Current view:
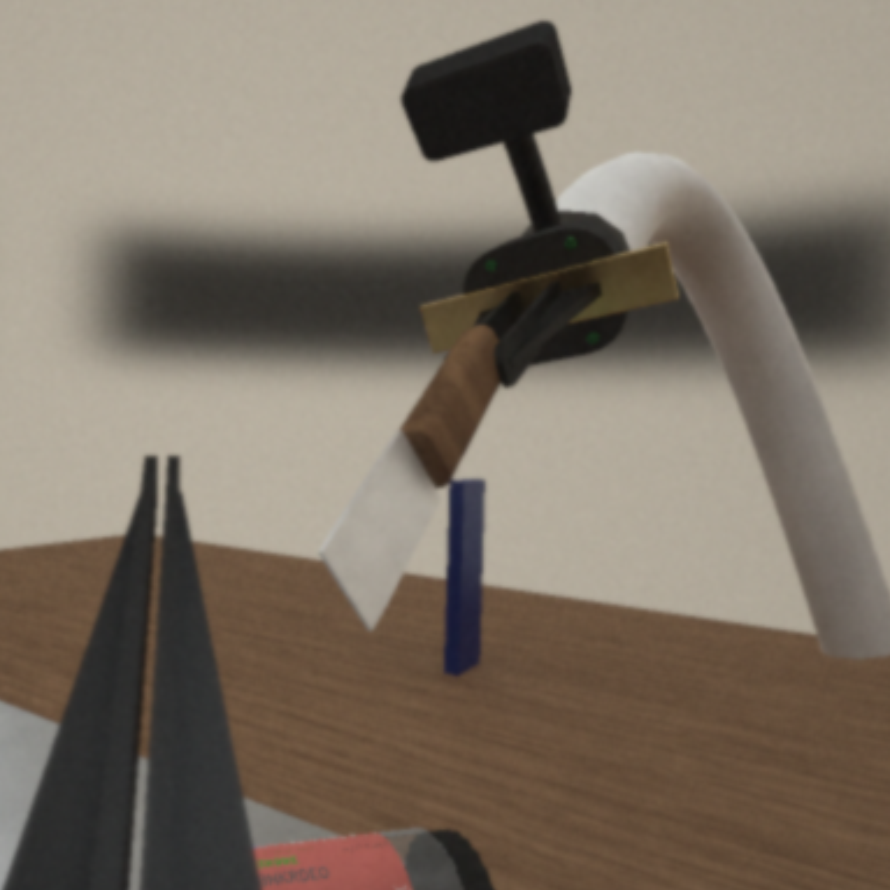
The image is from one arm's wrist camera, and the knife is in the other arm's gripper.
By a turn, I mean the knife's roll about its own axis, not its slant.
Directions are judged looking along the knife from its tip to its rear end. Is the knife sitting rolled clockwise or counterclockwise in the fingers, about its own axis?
Counterclockwise
